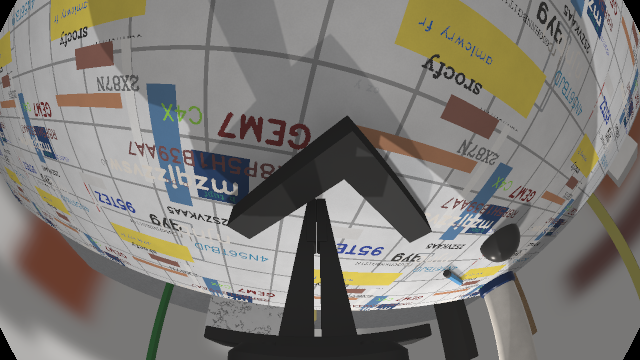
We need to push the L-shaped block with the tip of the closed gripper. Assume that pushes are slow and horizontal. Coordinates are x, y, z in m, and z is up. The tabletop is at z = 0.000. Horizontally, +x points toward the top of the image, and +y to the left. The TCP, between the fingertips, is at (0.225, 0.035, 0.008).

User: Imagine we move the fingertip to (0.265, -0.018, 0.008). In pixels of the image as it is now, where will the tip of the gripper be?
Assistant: (409, 154)

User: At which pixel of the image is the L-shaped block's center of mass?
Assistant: (340, 194)

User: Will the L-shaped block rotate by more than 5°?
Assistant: No

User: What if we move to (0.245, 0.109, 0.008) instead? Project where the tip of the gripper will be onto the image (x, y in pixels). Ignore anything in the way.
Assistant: (201, 183)
